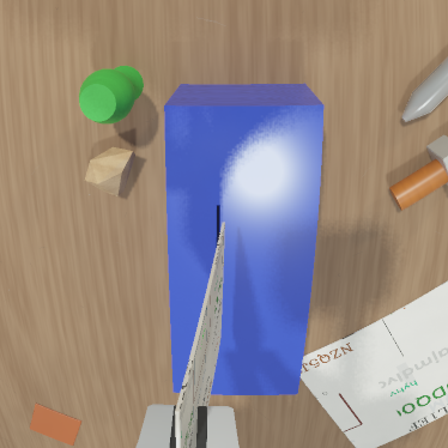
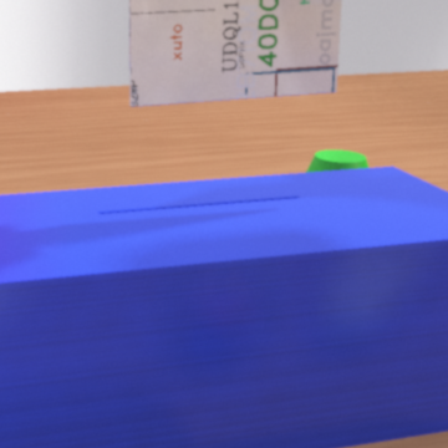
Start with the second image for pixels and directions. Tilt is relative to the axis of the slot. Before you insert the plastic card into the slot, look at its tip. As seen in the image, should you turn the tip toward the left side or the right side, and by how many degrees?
The left side, 2.7 degrees
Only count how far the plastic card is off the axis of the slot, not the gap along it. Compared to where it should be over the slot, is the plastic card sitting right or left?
right
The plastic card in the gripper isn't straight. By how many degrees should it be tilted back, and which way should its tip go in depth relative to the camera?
2.7°, tip away from the camera
